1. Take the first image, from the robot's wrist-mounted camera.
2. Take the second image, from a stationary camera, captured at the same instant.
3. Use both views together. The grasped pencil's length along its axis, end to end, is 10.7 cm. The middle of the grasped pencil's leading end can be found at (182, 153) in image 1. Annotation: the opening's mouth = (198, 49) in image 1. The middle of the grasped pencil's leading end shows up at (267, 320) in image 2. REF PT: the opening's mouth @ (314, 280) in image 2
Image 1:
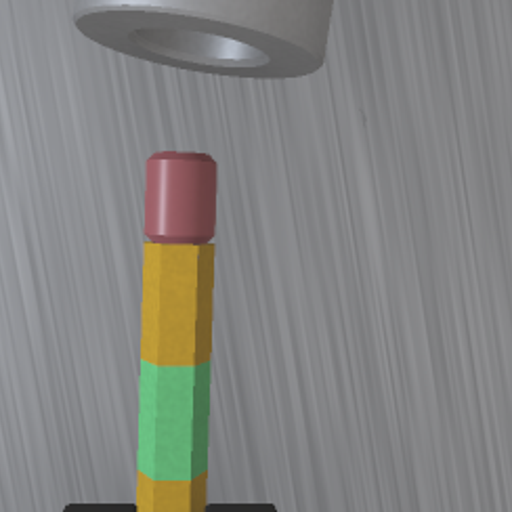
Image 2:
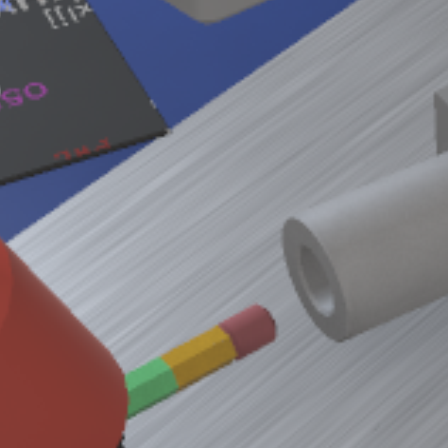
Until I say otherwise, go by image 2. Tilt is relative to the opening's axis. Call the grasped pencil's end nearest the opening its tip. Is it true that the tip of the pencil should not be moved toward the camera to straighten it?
No

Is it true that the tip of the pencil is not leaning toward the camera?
Yes

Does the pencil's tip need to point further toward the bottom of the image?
Yes

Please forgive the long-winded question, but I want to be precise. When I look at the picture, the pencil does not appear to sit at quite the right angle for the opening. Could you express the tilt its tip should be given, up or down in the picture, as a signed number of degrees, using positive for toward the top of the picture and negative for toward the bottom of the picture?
-5°

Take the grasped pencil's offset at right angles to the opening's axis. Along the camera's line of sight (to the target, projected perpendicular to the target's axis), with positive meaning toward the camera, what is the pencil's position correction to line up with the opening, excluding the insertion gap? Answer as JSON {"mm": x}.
{"mm": 4.2}
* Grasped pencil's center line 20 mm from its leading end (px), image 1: (177, 319)
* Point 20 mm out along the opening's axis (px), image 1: (172, 226)
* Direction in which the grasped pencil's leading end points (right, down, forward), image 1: [0.03, -1.00, -0.05]
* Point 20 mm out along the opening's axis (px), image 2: (228, 317)
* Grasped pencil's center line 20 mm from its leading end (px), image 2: (187, 364)
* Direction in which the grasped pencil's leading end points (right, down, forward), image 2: [0.77, -0.45, 0.45]
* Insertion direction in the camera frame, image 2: [0.84, -0.38, 0.38]
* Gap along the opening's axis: 11.4 mm
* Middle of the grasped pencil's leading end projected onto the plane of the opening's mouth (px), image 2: (315, 300)
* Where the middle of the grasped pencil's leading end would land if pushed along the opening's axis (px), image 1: (196, 59)

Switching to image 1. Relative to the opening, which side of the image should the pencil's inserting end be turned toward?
Right

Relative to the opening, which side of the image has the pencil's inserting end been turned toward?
Left

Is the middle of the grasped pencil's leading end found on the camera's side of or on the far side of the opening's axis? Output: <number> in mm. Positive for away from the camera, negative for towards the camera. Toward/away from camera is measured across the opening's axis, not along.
5.7

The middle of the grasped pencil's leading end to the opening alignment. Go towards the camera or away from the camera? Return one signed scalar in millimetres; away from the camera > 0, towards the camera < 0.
-5.7
